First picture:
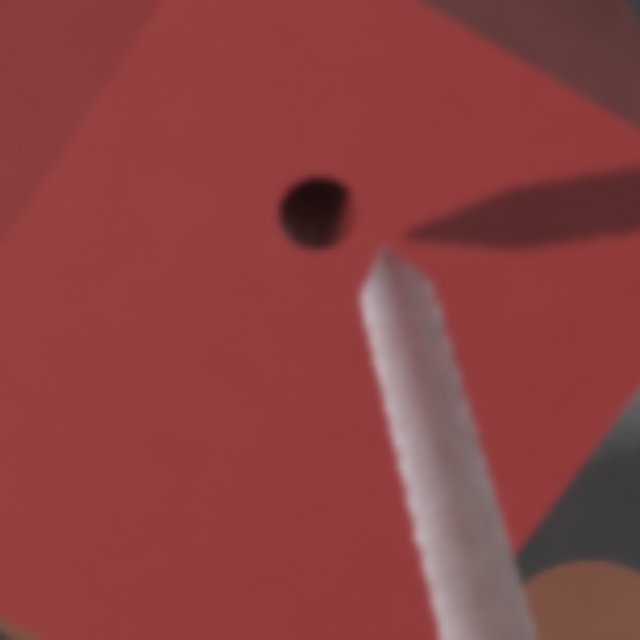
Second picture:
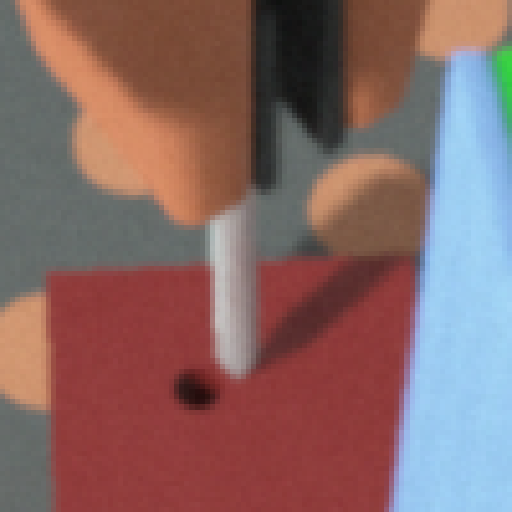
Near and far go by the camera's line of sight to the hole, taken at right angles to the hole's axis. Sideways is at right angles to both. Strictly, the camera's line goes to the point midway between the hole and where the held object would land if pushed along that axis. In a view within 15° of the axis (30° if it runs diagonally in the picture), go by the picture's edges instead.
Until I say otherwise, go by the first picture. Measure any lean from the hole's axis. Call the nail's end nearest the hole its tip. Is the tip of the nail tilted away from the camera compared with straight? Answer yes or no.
no
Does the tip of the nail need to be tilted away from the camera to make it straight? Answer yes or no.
yes
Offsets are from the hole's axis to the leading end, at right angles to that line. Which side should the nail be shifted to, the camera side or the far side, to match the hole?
The camera side, 2 mm.
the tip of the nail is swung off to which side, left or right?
right
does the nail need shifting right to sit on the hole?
no
